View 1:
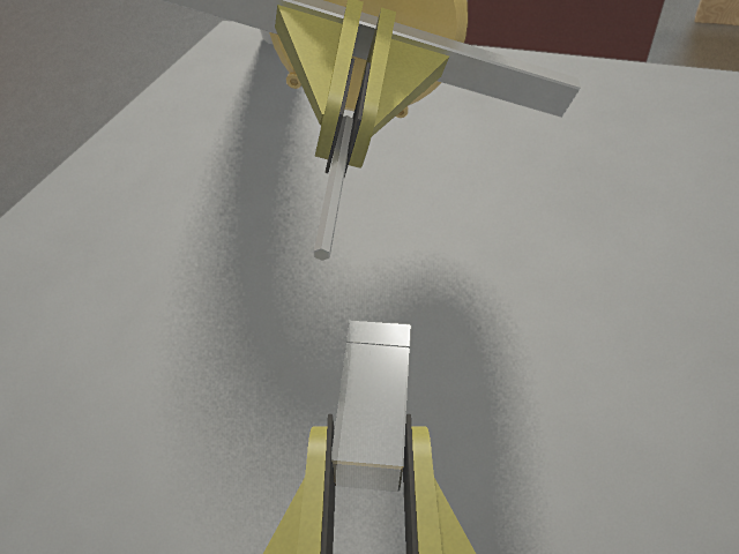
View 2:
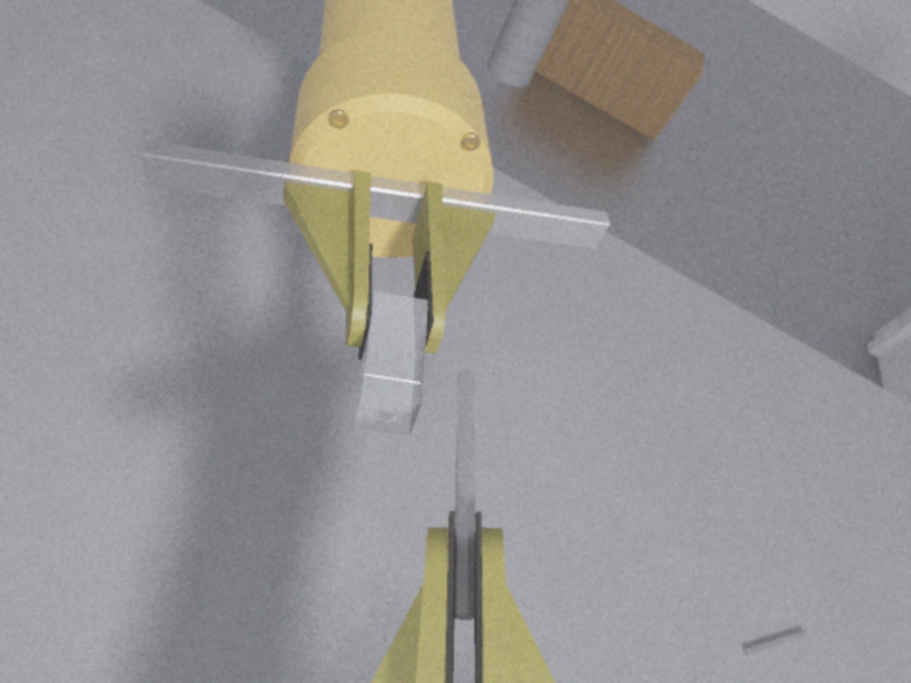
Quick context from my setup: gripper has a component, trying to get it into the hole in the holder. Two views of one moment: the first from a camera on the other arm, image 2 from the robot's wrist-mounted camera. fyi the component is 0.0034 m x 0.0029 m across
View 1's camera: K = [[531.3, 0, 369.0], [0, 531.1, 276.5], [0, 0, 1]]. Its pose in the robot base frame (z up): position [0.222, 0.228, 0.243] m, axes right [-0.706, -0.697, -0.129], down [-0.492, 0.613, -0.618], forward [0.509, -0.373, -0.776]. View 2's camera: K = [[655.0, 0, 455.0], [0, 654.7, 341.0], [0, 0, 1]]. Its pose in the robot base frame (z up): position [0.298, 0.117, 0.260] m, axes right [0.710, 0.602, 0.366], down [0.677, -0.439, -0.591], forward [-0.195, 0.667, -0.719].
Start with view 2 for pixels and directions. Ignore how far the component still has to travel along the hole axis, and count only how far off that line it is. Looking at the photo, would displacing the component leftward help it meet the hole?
Yes

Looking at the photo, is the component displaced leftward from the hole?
No

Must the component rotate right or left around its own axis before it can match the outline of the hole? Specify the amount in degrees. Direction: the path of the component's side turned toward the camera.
Unclear from this view: somewhere between 13.0 degrees left and 19.0 degrees right. I'd look again from closer, or from another side.

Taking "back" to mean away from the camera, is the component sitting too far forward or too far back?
too far forward

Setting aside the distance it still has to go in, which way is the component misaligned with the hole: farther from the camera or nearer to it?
Nearer
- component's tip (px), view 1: (321, 255)
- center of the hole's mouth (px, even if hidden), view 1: (379, 339)
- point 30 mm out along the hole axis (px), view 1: (388, 237)
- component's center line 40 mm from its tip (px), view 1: (345, 128)
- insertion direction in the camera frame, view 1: [-0.09, 0.78, -0.62]
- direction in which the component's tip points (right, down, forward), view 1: [-0.08, 0.77, -0.64]
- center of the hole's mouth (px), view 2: (386, 416)
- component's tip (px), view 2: (466, 373)
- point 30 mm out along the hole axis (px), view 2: (372, 557)
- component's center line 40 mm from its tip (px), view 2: (464, 597)
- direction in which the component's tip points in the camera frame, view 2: [0.01, -0.79, 0.61]
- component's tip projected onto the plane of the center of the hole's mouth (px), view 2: (466, 361)
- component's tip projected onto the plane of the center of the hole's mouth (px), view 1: (319, 266)
